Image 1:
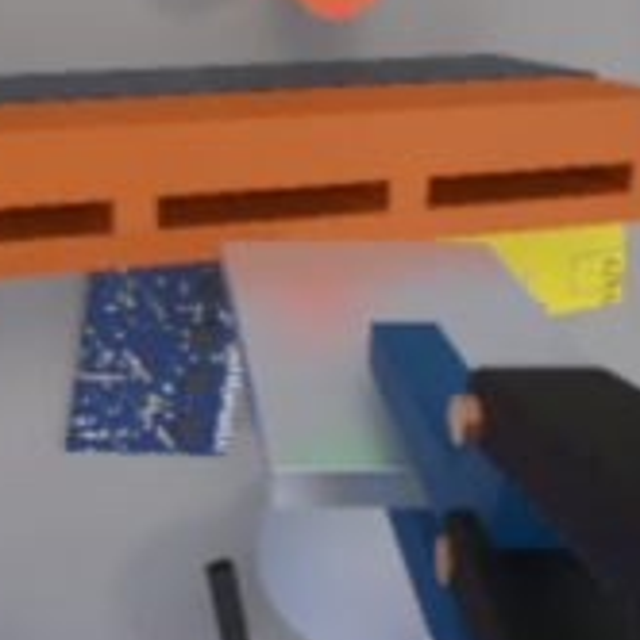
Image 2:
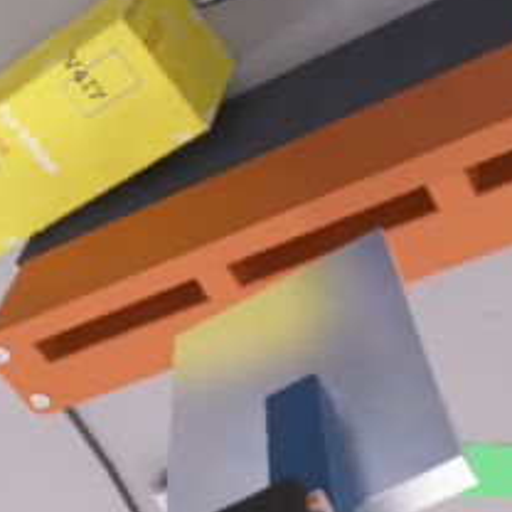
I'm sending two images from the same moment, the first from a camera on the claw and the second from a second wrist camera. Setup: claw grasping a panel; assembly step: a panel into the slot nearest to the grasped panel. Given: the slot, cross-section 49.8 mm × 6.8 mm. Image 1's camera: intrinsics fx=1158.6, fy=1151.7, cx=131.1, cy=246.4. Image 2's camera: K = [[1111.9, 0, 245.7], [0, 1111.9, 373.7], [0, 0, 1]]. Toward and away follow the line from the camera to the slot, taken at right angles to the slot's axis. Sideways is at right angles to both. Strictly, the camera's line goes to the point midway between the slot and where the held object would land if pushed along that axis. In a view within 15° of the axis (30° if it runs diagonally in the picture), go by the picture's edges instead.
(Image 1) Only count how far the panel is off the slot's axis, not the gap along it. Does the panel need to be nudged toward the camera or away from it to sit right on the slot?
Toward it

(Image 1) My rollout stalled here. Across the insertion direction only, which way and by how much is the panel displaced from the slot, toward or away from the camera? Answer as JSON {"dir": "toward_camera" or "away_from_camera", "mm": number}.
{"dir": "away_from_camera", "mm": 7}

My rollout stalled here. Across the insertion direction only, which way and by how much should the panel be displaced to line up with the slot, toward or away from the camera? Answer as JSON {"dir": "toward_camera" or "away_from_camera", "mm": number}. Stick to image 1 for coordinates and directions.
{"dir": "toward_camera", "mm": 7}

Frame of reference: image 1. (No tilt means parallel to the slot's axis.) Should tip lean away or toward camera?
toward

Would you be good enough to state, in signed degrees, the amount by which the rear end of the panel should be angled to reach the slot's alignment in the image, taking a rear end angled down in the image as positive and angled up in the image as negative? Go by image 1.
-11°

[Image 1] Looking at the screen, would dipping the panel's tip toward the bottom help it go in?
Yes
